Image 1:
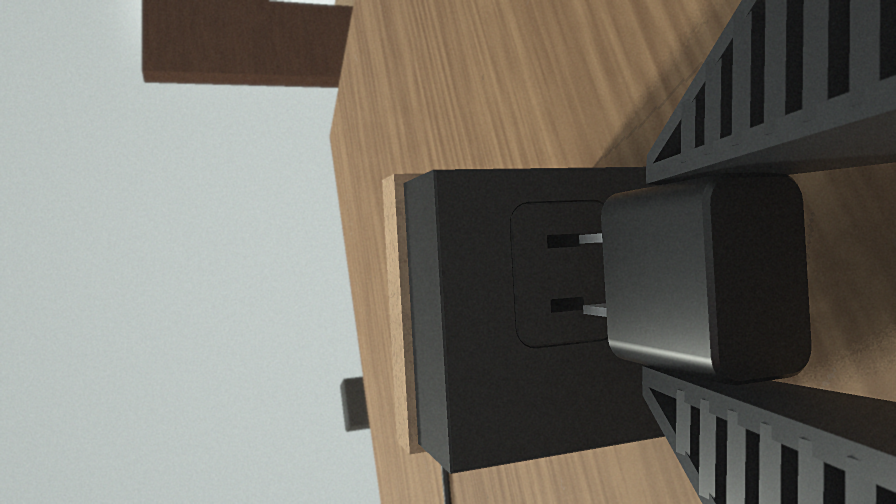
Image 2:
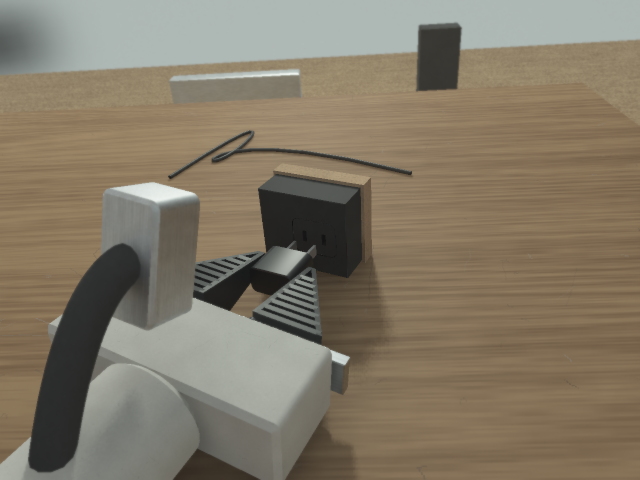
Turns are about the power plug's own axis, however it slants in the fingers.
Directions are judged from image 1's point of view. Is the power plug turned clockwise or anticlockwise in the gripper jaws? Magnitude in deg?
Anticlockwise, 5°
